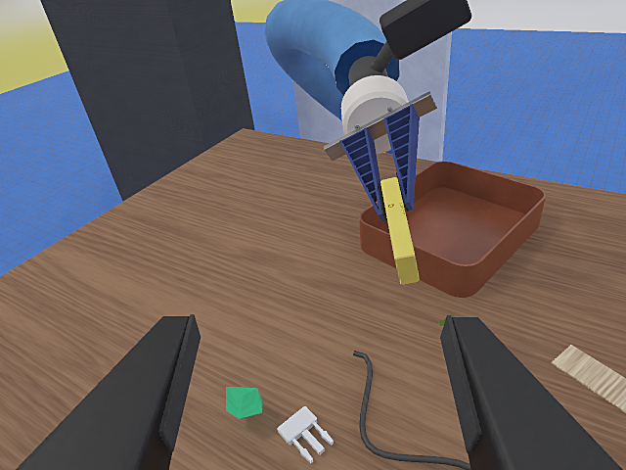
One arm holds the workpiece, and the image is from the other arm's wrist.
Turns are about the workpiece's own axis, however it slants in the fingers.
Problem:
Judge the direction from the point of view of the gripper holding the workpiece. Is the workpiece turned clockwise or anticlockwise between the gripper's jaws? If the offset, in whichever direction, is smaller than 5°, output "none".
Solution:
Anticlockwise
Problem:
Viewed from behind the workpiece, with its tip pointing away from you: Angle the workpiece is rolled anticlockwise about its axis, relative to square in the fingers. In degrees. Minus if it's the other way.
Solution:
+16
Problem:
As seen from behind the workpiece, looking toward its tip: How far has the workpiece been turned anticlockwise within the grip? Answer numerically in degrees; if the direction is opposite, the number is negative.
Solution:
+16
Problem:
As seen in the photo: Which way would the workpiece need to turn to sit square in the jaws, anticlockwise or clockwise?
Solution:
Anticlockwise
